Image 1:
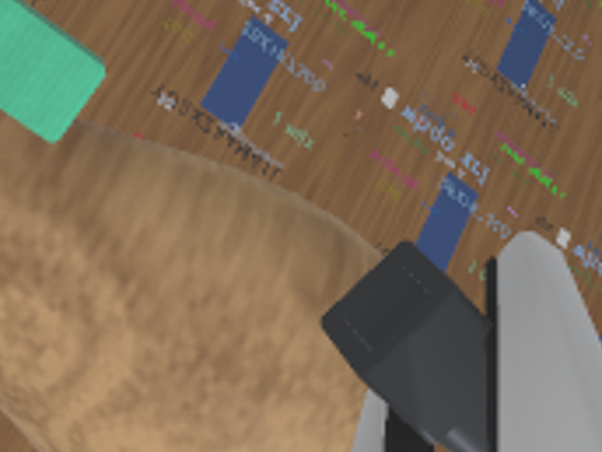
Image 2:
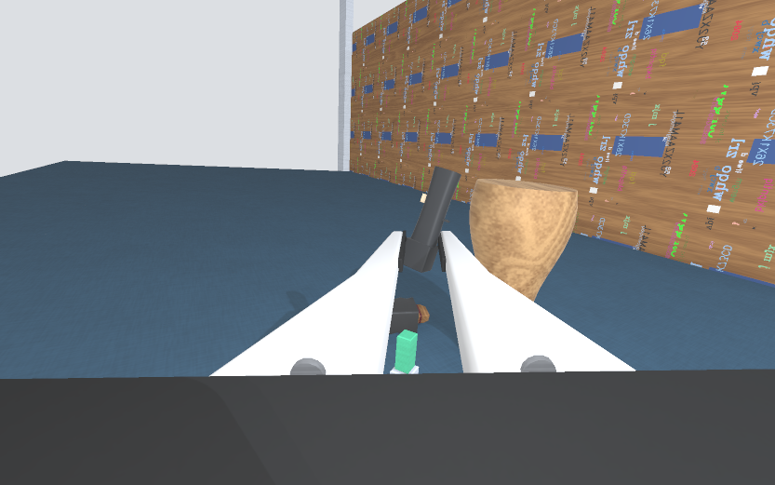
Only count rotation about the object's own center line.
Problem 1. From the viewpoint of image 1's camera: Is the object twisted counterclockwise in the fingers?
Yes
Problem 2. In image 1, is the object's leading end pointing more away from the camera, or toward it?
Toward
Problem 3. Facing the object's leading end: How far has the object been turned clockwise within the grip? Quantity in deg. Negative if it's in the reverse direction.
-23
